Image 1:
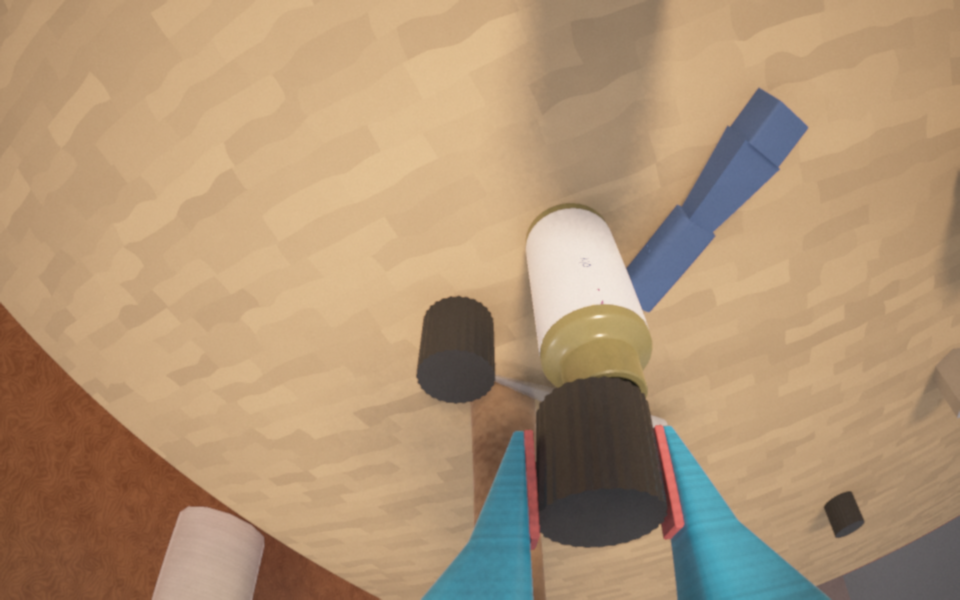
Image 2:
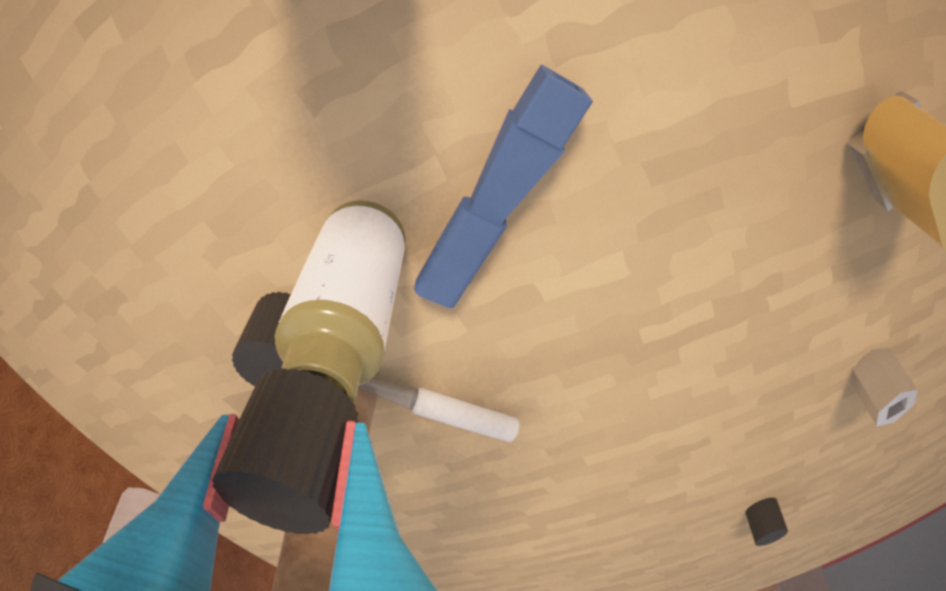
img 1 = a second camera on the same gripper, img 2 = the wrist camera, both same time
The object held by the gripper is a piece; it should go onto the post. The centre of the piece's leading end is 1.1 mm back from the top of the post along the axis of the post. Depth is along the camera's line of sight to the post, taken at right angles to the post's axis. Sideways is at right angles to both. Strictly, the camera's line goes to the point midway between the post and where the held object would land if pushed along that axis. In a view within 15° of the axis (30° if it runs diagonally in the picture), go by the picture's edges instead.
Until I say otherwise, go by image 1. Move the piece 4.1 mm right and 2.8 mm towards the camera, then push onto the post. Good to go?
No. Tilt the piece's back end 4 deg right, pivoting on its leading end. Then make that move, and guide it straight on.
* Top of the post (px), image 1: [607, 399]
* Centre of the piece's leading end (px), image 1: [592, 415]
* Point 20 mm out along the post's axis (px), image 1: [624, 474]
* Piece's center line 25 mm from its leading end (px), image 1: [600, 511]
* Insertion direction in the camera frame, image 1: [0.00, -0.62, 0.79]
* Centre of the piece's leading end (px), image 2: [306, 406]
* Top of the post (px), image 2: [315, 392]
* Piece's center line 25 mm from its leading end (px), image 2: [272, 496]
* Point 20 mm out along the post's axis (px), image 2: [296, 465]
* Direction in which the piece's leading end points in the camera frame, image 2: [0.08, -0.61, 0.79]
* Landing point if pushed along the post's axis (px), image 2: [307, 402]
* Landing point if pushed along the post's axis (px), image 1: [592, 411]
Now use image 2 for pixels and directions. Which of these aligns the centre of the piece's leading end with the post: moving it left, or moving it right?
Right
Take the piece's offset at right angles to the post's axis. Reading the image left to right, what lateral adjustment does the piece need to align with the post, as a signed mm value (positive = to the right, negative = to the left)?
+1.3 mm
